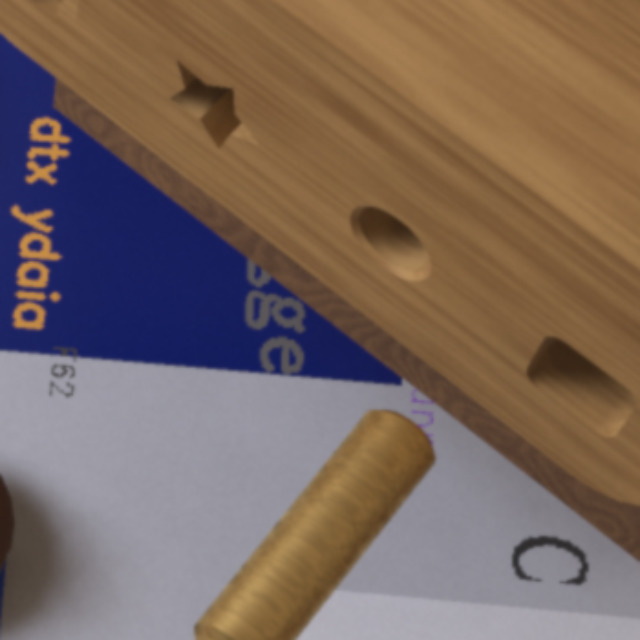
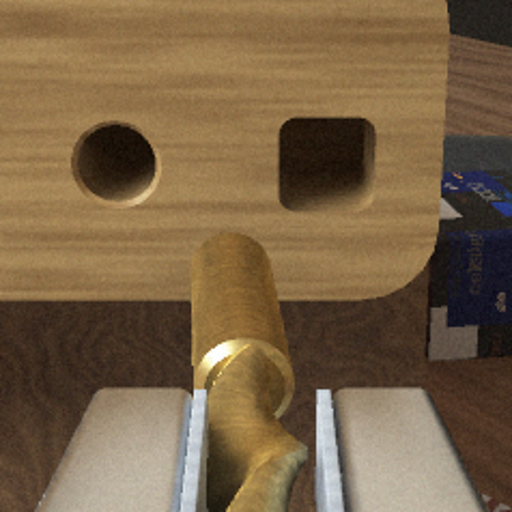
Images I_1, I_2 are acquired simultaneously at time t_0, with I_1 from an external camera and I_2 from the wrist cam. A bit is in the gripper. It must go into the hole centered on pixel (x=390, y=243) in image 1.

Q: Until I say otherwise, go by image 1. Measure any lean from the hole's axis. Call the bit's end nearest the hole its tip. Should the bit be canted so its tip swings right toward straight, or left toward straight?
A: Right
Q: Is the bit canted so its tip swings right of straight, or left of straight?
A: Left
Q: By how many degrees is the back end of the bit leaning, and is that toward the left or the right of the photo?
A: 3.5°, toward the right.
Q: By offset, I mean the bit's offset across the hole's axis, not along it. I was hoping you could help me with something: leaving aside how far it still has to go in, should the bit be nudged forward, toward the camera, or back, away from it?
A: forward
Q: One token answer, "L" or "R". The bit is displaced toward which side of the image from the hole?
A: R
